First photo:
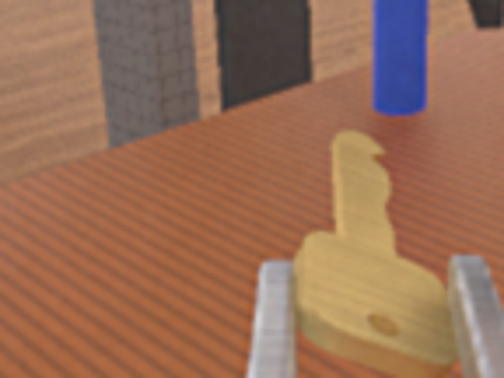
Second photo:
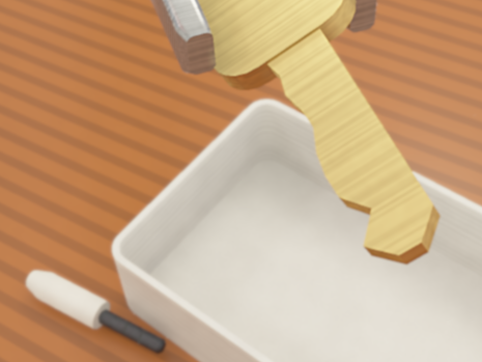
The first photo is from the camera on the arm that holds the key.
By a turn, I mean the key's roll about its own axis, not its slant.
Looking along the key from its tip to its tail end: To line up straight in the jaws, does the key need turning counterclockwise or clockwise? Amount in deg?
Clockwise, 26°
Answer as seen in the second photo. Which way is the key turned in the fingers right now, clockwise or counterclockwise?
Counterclockwise
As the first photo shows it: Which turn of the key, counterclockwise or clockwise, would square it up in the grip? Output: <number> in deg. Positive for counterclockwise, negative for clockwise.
+26
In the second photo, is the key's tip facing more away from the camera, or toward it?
Toward
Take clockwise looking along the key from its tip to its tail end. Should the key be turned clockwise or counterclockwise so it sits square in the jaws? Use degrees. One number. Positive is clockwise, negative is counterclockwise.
+26
